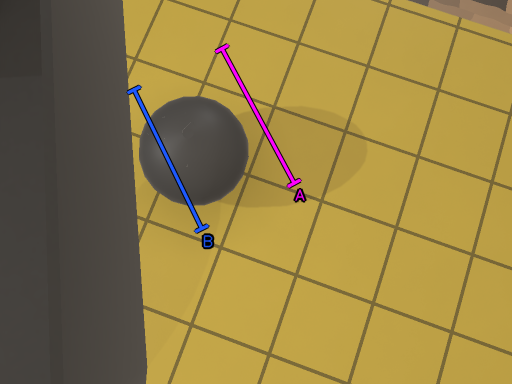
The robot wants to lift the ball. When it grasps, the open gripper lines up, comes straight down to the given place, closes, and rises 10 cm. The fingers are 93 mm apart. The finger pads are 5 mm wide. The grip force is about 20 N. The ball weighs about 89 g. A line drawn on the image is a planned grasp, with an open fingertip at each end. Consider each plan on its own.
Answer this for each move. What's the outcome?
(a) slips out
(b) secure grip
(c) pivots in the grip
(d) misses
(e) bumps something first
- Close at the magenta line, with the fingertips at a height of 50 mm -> d
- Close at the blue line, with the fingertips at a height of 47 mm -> a
